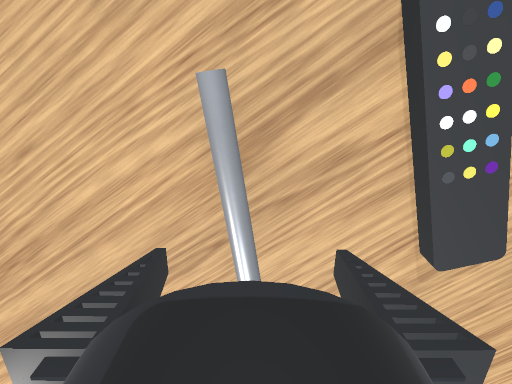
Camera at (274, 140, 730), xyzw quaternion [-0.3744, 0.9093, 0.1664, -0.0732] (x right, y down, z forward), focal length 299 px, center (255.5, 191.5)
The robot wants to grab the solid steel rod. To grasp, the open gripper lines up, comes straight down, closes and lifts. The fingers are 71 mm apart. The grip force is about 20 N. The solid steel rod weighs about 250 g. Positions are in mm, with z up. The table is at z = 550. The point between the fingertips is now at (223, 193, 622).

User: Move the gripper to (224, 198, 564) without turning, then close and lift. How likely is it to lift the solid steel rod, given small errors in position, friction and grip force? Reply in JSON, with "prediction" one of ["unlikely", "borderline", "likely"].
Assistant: {"prediction": "unlikely"}
